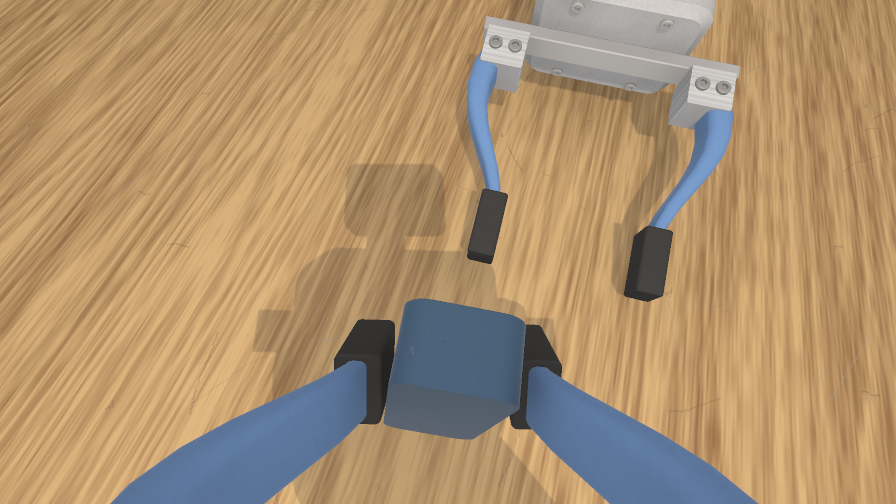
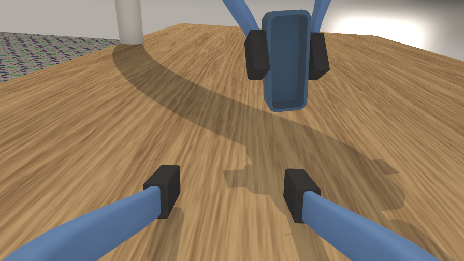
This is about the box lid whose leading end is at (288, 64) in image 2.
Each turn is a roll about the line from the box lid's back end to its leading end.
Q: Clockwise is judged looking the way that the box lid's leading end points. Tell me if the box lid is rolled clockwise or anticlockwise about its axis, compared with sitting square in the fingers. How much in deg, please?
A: Clockwise, 7°
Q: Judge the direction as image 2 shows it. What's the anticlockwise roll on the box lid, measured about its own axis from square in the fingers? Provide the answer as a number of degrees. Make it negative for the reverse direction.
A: 7
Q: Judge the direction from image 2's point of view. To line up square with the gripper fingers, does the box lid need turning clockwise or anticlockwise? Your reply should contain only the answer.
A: Clockwise
